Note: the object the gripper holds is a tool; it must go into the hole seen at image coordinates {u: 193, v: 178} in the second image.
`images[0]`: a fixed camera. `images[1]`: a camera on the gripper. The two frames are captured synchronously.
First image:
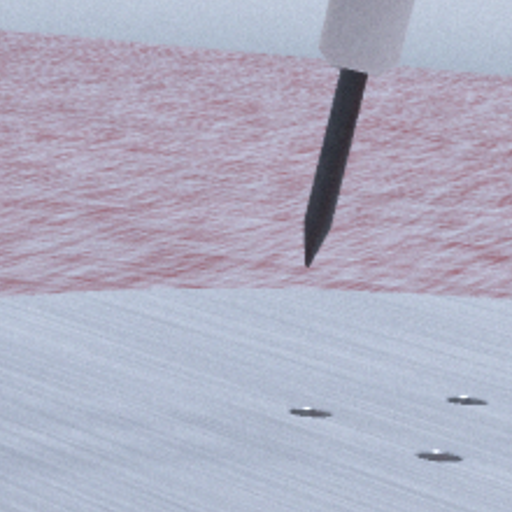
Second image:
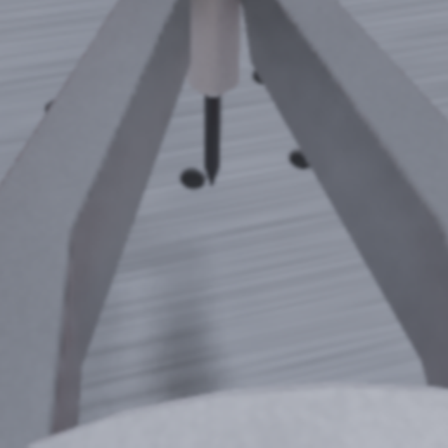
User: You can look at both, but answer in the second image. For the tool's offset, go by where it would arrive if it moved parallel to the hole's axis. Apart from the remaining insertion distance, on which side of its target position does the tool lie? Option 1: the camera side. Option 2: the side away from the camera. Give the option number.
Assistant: 1

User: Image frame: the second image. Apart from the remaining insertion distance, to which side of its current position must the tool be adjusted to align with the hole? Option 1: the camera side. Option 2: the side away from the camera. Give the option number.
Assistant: 2

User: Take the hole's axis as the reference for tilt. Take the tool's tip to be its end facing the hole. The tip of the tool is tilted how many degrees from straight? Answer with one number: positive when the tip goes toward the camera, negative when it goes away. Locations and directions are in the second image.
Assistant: +11°

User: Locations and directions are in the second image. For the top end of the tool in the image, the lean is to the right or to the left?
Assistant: left

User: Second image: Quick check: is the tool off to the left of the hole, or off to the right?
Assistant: It's off to the right.

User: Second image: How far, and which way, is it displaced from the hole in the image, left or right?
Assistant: 4.3 mm right

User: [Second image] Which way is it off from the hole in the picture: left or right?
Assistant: Right
